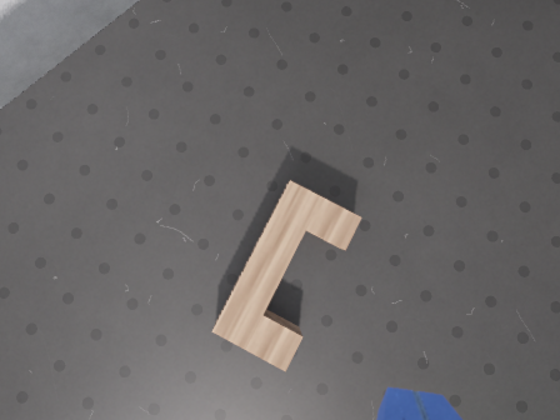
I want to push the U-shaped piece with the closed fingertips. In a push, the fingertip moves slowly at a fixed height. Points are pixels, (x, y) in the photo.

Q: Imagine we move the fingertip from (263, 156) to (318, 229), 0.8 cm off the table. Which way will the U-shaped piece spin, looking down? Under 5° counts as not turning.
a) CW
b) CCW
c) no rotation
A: a
